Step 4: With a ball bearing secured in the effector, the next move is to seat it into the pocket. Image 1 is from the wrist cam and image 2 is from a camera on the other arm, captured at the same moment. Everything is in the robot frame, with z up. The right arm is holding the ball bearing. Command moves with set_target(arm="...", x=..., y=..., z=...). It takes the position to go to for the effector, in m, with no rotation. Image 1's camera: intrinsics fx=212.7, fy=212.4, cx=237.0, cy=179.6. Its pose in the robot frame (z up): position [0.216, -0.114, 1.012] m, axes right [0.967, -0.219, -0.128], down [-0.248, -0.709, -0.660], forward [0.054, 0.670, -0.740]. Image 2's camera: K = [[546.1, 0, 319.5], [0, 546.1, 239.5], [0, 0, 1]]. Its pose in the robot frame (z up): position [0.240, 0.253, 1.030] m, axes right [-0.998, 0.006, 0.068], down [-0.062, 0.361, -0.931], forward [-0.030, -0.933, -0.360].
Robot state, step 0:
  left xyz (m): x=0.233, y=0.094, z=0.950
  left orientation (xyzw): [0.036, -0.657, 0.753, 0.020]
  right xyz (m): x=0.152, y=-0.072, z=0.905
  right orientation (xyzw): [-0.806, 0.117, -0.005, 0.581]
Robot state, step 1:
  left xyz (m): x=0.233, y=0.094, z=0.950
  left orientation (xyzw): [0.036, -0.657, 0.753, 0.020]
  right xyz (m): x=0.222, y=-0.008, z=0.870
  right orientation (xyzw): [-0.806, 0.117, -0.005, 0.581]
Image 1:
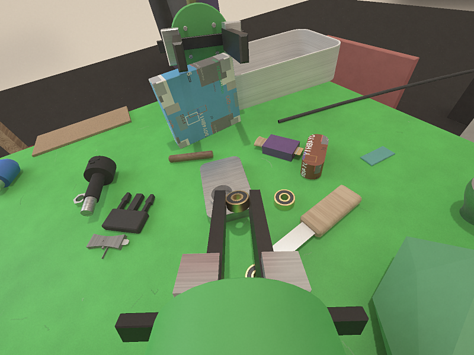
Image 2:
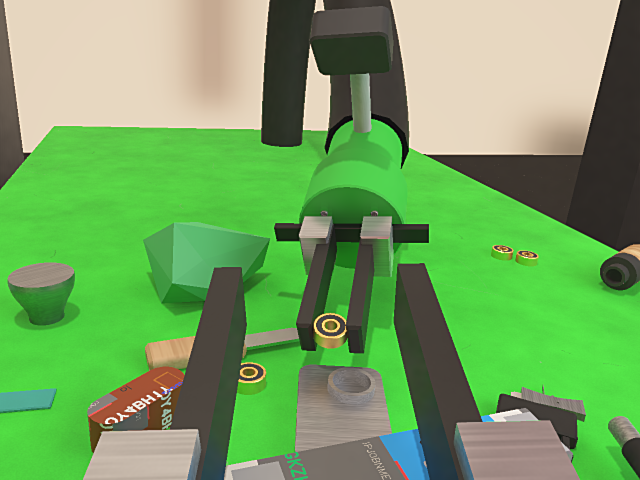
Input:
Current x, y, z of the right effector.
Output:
x=0.222, y=-0.008, z=0.870

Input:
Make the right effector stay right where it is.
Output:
set_target(arm="right", x=0.222, y=-0.008, z=0.870)

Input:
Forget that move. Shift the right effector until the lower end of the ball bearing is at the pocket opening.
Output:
set_target(arm="right", x=0.210, y=0.018, z=0.859)

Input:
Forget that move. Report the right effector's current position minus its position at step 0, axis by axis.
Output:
x=0.070, y=0.064, z=-0.035
